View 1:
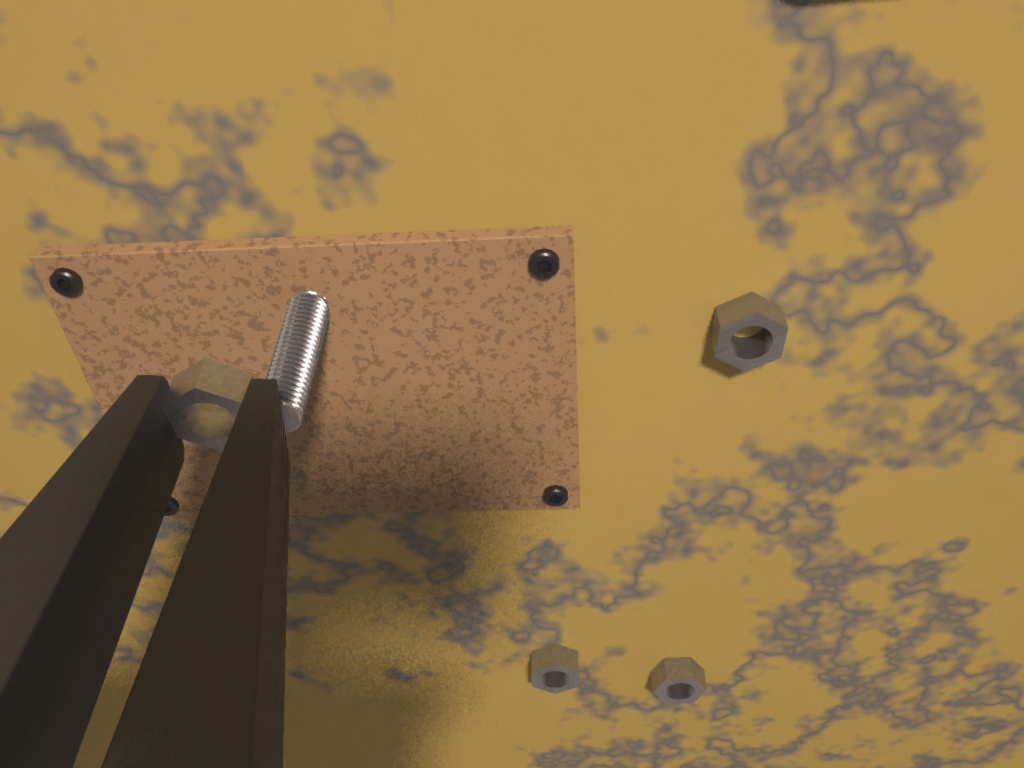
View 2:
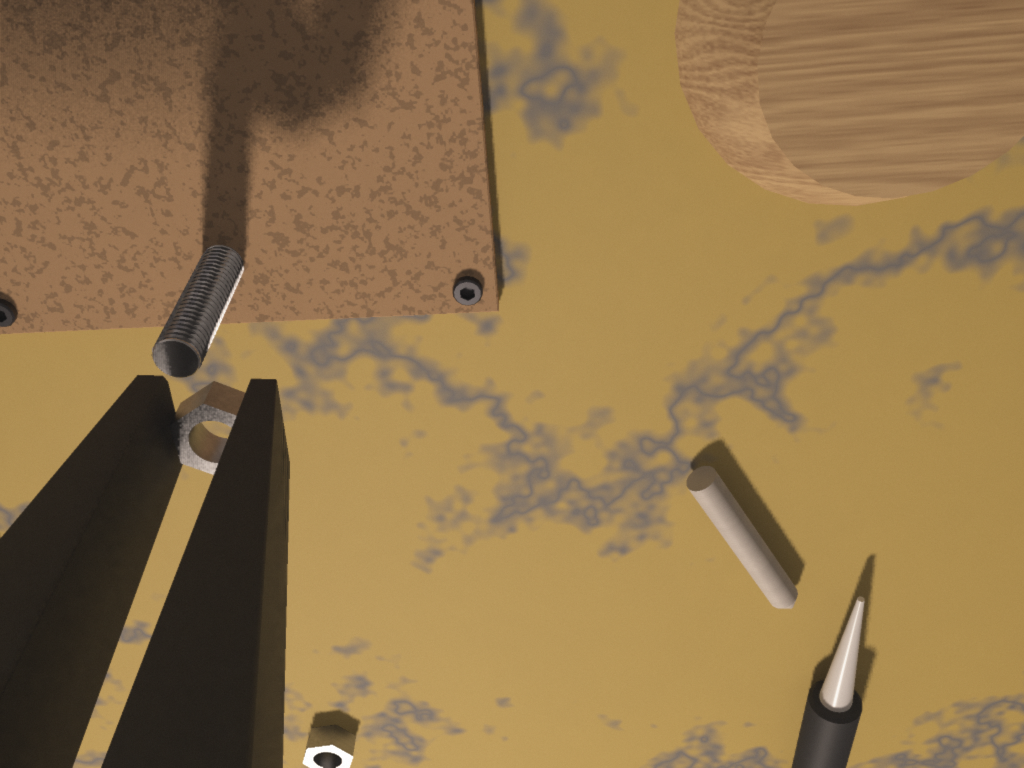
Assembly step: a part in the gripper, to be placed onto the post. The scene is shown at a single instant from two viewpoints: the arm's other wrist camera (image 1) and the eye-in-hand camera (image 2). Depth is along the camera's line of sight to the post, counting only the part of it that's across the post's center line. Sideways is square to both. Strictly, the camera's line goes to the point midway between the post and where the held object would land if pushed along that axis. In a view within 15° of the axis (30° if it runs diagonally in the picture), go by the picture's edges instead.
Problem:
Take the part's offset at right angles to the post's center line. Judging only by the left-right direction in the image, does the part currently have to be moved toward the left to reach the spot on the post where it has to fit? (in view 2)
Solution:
Yes
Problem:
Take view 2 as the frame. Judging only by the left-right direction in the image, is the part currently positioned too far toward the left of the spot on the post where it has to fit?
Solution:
No
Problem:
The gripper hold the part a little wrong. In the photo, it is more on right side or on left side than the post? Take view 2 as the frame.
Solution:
Right side
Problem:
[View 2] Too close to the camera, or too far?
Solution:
Too far.
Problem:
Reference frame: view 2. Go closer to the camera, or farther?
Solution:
Closer.
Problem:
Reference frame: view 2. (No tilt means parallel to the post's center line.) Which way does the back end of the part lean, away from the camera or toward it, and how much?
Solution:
Toward the camera, 3.8 degrees.
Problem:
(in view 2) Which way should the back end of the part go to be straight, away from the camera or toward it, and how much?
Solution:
Away from the camera, 3.8 degrees.
